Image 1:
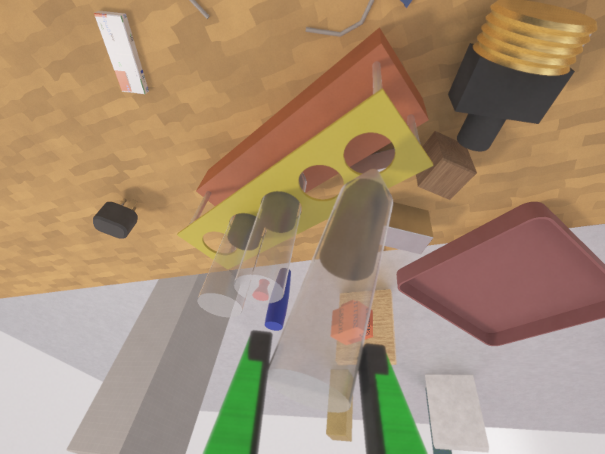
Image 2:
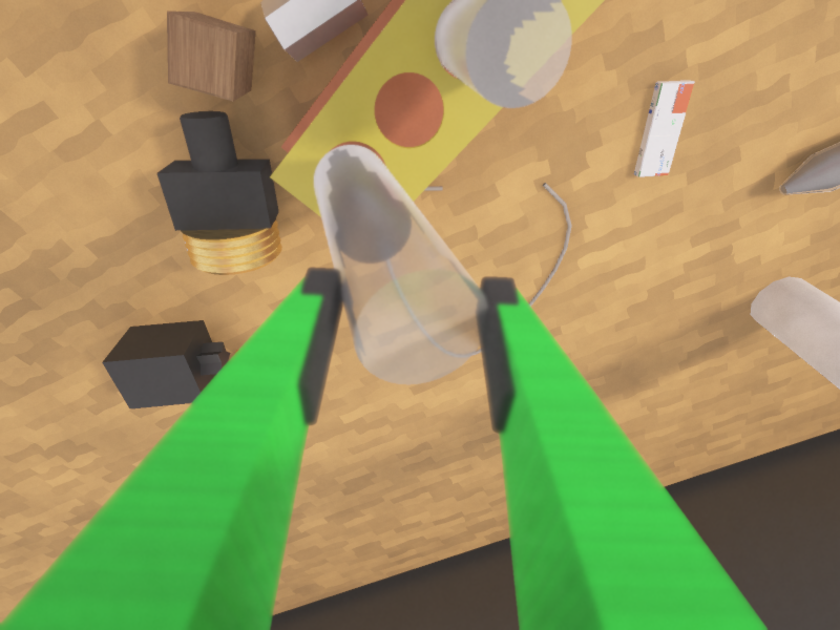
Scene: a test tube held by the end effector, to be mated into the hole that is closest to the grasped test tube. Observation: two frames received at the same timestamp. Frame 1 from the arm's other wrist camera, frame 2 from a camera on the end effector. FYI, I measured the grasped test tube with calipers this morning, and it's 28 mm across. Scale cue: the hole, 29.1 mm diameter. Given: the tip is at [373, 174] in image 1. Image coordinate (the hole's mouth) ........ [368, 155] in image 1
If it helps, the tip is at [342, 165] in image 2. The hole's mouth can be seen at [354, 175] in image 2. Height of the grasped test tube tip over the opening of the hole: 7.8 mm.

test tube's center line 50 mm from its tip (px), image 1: [355, 233]
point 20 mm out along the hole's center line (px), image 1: [369, 176]
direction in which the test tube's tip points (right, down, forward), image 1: [0.32, -0.67, 0.67]
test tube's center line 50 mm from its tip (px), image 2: [362, 206]
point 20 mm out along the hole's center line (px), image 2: [352, 190]
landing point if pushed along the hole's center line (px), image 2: [344, 160]
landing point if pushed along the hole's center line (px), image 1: [373, 166]
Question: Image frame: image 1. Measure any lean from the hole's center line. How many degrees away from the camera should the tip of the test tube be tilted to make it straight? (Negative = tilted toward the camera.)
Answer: -3°
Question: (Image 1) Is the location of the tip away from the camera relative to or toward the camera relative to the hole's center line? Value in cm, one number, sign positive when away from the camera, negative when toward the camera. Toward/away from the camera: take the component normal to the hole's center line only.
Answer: 0.74
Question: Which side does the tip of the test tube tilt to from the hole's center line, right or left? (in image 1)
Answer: right
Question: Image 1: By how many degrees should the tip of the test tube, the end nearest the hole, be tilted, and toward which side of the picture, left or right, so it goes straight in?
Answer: 11° to the left
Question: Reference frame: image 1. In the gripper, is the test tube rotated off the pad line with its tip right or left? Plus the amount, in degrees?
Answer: right, 16°
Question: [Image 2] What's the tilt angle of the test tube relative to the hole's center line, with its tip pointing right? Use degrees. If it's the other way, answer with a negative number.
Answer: -11
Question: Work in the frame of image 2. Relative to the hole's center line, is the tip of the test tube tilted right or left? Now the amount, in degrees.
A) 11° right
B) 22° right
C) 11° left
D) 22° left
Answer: C
